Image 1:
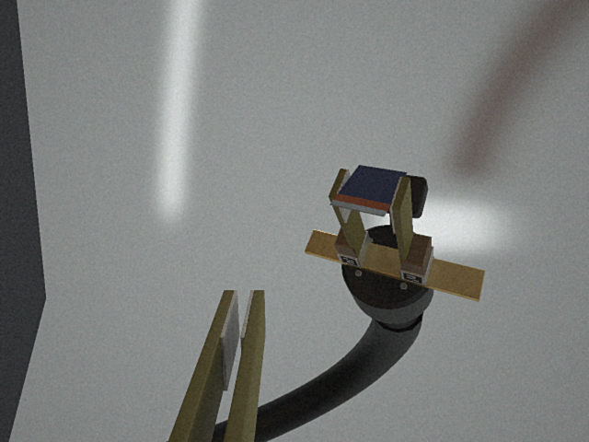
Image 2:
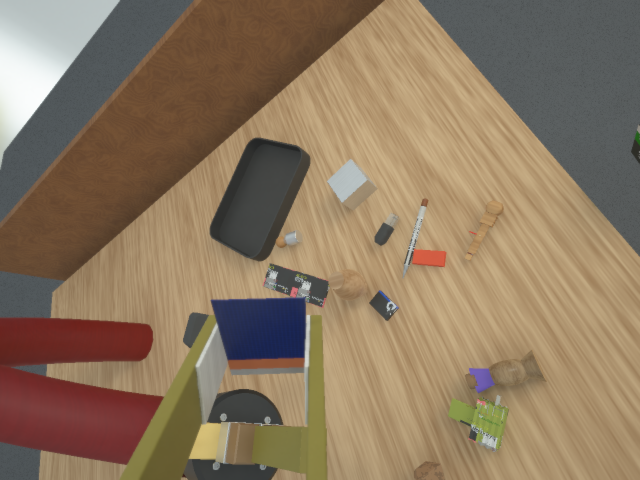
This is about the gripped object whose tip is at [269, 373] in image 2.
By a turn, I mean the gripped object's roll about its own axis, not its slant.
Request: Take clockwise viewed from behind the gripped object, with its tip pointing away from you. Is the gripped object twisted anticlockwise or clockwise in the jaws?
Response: anticlockwise
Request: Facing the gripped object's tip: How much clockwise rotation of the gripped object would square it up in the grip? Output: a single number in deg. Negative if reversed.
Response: -1.9
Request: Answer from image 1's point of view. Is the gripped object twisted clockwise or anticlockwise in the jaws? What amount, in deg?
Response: clockwise, 1.9°
